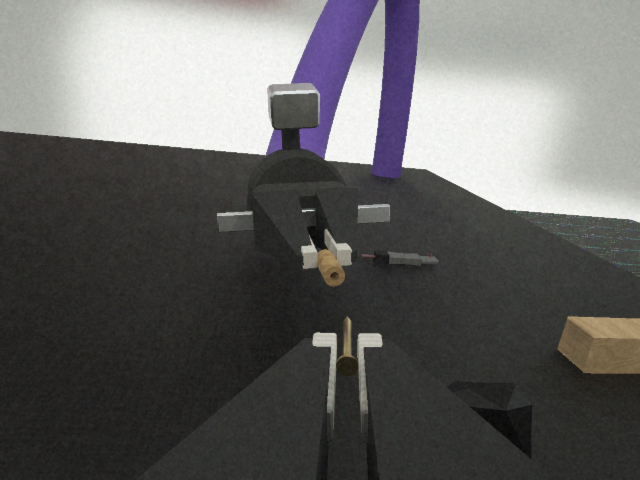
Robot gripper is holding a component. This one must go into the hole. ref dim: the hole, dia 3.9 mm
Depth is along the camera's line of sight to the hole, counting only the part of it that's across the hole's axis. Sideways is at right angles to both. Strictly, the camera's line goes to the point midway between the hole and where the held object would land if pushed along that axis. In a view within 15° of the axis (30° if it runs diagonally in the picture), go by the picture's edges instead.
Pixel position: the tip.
[347, 316]
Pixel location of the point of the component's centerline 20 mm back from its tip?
[347, 346]
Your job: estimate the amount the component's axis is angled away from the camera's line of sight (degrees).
26
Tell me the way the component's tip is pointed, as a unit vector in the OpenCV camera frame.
[0.06, -0.27, 0.96]
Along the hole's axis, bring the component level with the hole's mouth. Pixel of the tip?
[328, 280]
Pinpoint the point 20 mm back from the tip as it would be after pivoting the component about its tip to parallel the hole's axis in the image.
[363, 348]
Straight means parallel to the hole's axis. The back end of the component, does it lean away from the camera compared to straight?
No
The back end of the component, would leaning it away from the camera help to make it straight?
Yes
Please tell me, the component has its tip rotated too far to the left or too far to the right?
Too far to the right.
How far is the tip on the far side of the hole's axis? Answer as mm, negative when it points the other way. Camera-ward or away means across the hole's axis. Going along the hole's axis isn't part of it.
0.6
